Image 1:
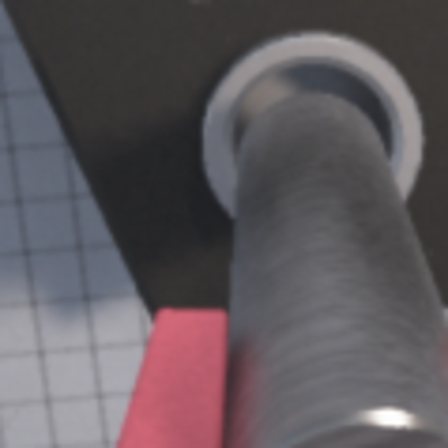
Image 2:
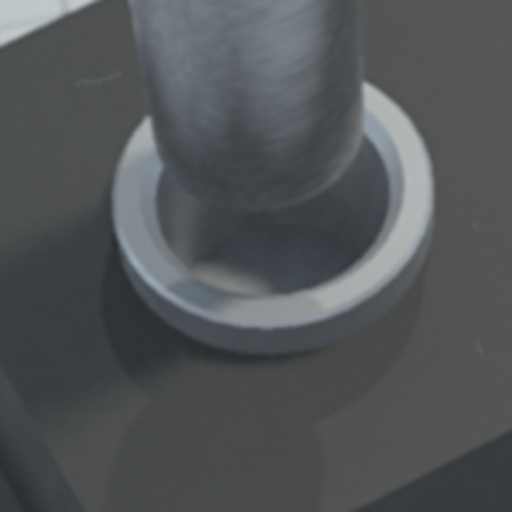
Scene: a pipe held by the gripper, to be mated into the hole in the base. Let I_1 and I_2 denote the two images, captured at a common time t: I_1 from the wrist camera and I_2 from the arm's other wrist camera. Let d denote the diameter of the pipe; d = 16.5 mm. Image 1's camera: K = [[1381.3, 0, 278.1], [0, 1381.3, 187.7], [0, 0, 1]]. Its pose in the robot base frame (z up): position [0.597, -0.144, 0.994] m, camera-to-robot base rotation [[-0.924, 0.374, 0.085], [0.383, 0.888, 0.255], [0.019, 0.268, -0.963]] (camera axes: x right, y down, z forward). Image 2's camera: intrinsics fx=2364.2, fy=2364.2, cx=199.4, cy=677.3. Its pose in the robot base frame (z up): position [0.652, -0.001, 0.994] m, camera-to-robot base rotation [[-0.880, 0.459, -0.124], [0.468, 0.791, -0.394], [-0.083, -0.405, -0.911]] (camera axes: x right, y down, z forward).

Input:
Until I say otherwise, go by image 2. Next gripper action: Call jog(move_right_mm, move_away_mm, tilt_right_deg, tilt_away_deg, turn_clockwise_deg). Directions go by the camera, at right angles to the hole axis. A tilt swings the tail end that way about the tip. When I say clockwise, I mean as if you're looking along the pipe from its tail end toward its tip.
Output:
jog(0.6, 0.1, 0, 0, 0)

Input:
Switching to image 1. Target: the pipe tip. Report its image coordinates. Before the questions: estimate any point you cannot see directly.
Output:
(311, 165)

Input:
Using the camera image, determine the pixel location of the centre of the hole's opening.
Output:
(312, 145)

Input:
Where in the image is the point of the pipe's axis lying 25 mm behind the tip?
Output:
(321, 232)

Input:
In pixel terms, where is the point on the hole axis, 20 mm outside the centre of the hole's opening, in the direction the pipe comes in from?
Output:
(321, 191)

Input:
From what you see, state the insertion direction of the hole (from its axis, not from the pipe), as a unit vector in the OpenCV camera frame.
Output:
[-0.02, -0.27, 0.96]

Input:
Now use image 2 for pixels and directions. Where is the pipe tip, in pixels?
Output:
(258, 123)

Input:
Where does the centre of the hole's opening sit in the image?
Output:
(271, 187)

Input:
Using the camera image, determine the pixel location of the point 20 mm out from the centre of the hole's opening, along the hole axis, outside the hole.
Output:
(256, 25)

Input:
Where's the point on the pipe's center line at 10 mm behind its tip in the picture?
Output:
(249, 39)

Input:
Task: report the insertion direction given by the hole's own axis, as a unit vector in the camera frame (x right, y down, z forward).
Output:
[0.08, 0.40, 0.91]

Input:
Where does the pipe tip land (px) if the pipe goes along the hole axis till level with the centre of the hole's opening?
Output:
(264, 189)

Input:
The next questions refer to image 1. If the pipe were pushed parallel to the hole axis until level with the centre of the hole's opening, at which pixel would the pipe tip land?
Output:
(308, 146)

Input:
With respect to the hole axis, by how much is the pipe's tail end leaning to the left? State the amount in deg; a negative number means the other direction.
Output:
0
